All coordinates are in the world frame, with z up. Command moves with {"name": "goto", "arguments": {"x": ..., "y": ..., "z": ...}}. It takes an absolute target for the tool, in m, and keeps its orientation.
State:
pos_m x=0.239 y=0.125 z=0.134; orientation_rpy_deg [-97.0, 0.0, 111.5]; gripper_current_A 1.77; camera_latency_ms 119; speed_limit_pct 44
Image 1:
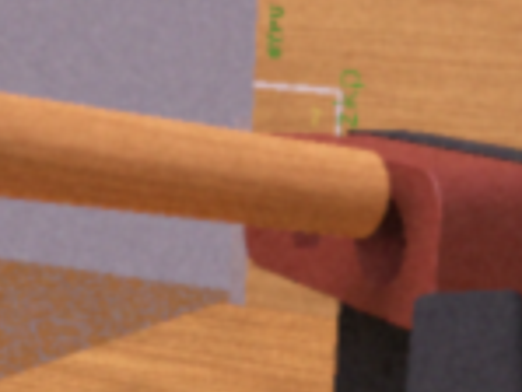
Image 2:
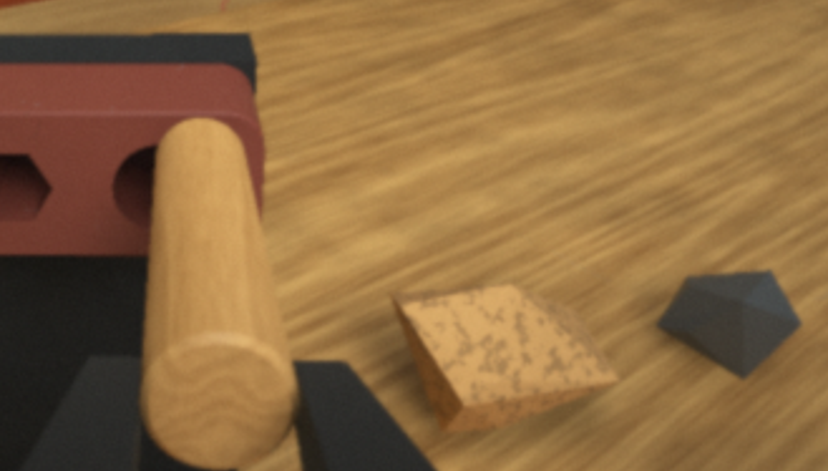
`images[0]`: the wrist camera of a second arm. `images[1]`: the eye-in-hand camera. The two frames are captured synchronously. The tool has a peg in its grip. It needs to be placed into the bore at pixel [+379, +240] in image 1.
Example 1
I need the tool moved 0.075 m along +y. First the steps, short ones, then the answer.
Now at x=0.239 y=0.125 z=0.134
Move by x=0.000 y=0.075 z=0.000
x: 0.239 + 0.000 = 0.239
y: 0.125 + 0.075 = 0.200
z: 0.134 + 0.000 = 0.134
Answer: {"name": "goto", "arguments": {"x": 0.239, "y": 0.200, "z": 0.134}}
